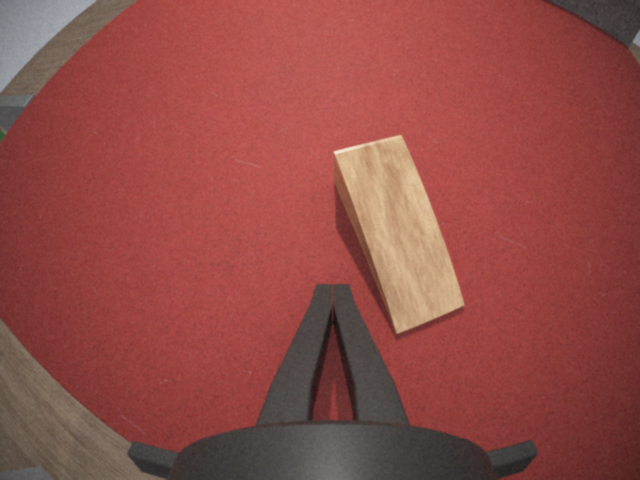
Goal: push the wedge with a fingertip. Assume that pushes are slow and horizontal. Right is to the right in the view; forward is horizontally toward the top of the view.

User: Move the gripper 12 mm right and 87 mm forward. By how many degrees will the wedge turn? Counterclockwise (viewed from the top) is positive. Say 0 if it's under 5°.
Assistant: -18
